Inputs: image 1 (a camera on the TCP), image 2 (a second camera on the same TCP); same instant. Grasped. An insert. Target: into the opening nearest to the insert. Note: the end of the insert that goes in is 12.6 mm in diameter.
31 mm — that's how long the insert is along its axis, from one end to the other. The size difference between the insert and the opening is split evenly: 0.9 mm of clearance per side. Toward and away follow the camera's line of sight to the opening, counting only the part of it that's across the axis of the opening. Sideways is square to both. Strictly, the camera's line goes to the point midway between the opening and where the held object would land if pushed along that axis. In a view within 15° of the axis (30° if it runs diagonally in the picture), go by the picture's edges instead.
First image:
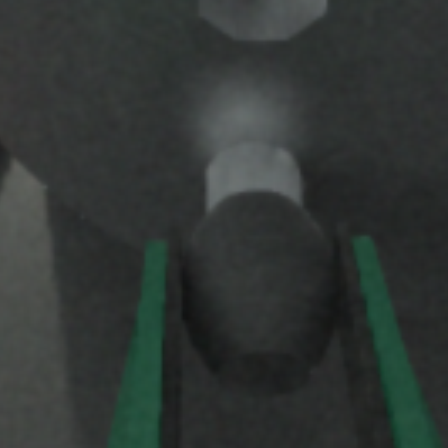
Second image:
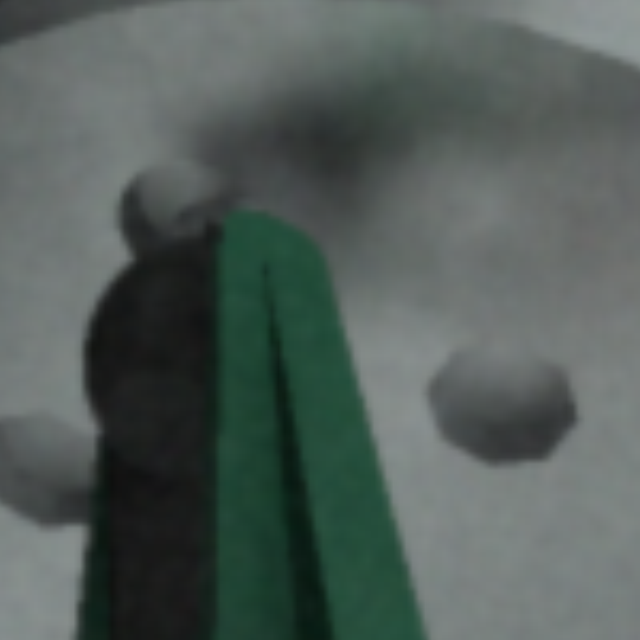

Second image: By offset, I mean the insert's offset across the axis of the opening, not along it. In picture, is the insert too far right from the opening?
Yes
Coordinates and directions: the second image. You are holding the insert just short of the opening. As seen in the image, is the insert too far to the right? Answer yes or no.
Yes
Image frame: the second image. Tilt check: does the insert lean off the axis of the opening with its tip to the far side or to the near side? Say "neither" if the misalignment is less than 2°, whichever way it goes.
neither
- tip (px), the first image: (252, 171)
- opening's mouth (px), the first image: (253, 189)
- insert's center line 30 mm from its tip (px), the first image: (263, 366)
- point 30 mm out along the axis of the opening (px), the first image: (263, 387)
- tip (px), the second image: (228, 249)
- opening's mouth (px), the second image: (186, 224)
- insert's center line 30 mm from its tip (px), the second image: (167, 418)
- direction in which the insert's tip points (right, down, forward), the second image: [0.24, -0.52, 0.82]
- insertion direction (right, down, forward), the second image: [0.31, -0.49, 0.81]
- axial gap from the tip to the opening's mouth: 0.6 mm
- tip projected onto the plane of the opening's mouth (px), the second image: (229, 246)
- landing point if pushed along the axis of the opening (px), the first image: (252, 168)
